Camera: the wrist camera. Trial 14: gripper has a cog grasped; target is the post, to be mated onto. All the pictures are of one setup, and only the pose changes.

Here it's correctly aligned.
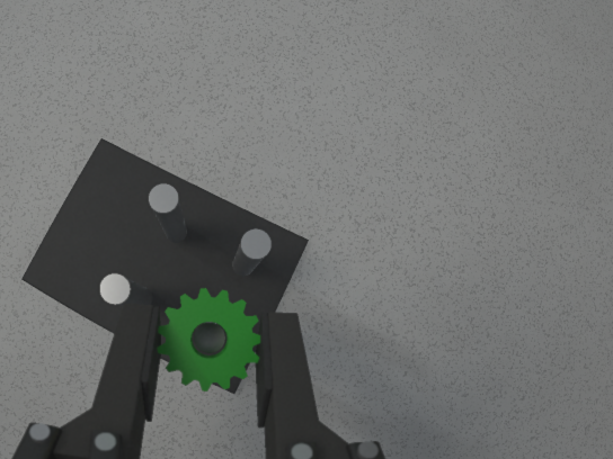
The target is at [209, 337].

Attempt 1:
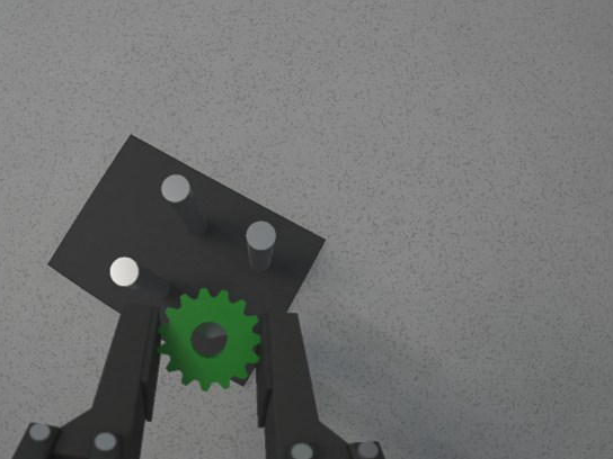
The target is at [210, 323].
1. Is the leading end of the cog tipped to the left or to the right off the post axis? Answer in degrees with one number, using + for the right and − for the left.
-5.1
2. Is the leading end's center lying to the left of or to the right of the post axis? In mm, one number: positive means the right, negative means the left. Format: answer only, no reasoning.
+0.7
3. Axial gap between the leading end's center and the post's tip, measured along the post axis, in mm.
Can't tell exactly when looking along the axis: roughly 0 to 13 mm. A side view would help.

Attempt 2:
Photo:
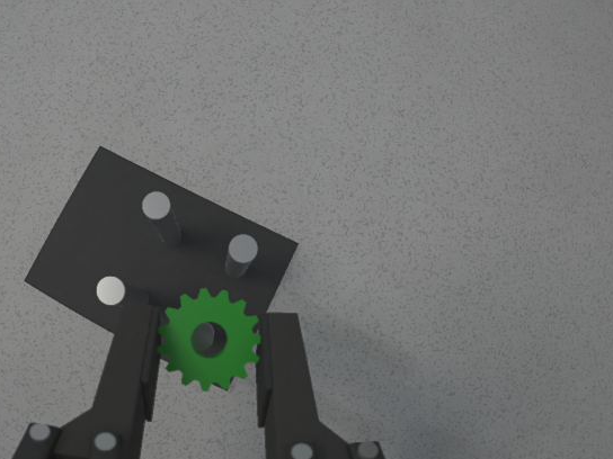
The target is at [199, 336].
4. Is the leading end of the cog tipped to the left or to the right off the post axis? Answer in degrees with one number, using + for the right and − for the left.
-0.5
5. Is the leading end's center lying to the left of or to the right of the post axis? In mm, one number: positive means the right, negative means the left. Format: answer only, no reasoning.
+3.6
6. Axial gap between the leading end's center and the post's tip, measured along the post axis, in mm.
Can't tell exactly when looking along the axis: roughly 0 to 17 mm. A side view would help.

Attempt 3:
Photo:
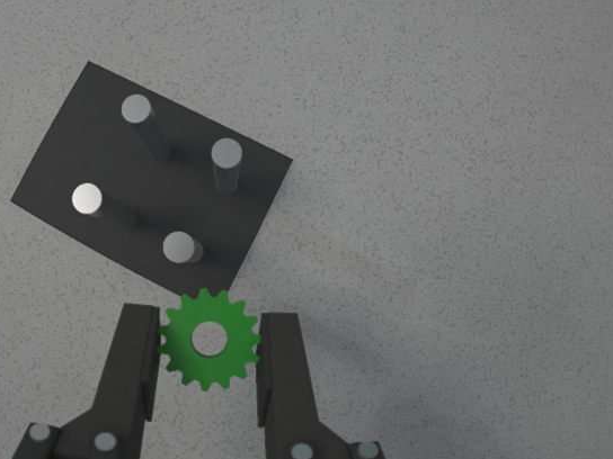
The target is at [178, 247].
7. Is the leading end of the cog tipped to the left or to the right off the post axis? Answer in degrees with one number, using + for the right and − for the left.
-1.7
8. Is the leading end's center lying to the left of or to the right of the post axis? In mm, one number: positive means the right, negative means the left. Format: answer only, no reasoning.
+9.9
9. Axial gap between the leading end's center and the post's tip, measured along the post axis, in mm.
Can't tell exactly when looking along the axis: roughly 0 to 6 mm. A side view would help.

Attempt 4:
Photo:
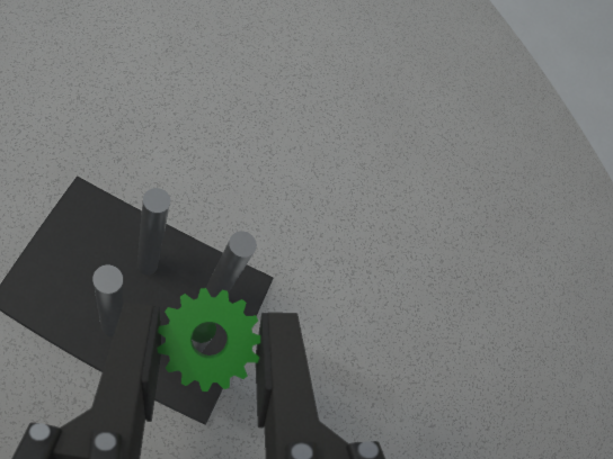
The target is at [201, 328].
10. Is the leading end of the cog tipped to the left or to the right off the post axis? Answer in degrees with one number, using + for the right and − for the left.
+8.4
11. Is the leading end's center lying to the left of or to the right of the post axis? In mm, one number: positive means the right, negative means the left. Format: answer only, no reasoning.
+1.9
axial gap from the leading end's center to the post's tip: 5.8 mm

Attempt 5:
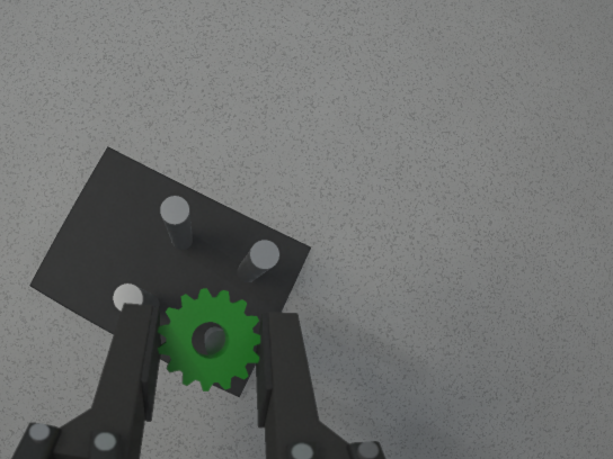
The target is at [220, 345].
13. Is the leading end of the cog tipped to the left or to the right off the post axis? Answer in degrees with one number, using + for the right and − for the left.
-2.2
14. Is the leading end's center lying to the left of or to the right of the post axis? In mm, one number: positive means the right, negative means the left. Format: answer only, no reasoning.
-4.0
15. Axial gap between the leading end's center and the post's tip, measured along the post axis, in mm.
Can't tell exactly when looking along the axis: roughly 0 to 13 mm. A side view would help.

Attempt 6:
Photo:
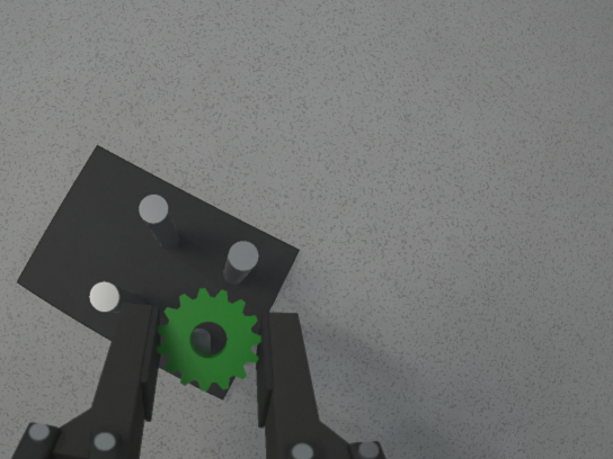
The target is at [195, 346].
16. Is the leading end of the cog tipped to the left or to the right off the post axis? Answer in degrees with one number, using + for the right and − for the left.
+1.0
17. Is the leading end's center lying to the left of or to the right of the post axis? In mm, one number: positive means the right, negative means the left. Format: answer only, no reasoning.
+4.4
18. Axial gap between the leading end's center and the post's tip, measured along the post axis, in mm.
Can't tell exactly when looking along the axis: roughly 0 to 10 mm. A side view would help.

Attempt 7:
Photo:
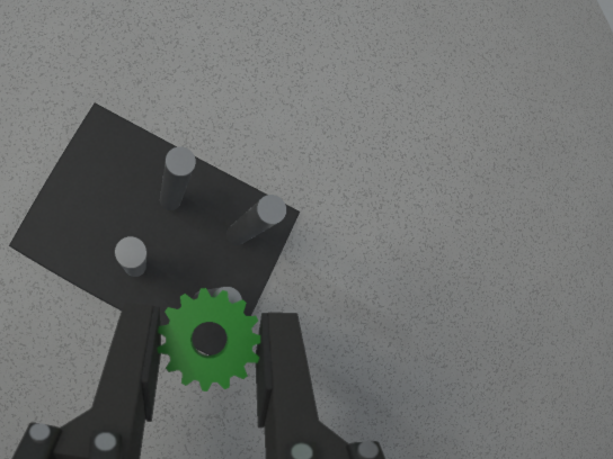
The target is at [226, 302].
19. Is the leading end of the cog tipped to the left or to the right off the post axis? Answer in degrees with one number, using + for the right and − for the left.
+7.2
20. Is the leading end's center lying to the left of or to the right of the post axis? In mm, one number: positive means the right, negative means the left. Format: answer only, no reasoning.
-5.8
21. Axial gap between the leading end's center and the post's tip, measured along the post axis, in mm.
Can't tell exactly when looking along the axis: roughly 0 to 5 mm. A side view would help.
